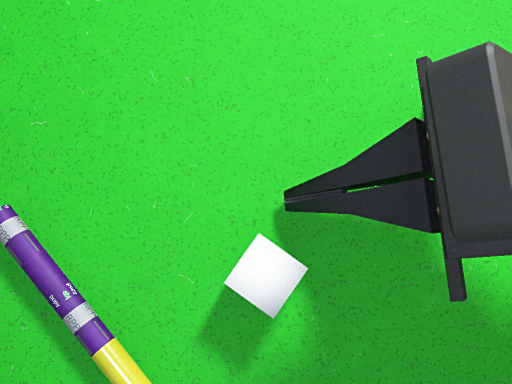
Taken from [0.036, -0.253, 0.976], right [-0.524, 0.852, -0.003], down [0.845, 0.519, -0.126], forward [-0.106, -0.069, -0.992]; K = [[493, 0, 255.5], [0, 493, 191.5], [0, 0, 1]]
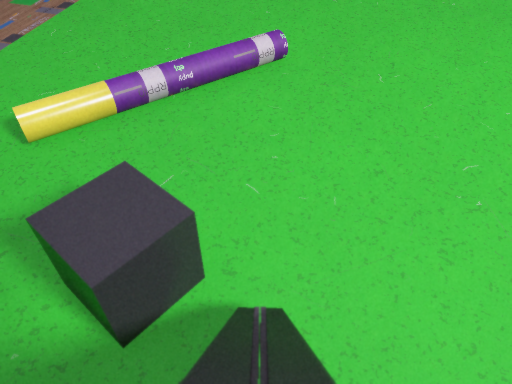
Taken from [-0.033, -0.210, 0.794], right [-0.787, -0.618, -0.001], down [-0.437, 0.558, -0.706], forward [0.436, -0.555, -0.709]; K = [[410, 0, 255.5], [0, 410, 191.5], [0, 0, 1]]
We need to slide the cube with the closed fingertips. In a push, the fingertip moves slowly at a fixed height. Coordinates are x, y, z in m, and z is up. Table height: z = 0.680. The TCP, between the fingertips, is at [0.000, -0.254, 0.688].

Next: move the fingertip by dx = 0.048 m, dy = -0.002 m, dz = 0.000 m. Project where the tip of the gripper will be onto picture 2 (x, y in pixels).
[149, 234]

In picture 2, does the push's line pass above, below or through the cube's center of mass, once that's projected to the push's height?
Above it

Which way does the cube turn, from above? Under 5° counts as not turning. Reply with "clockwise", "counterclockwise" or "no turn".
counterclockwise
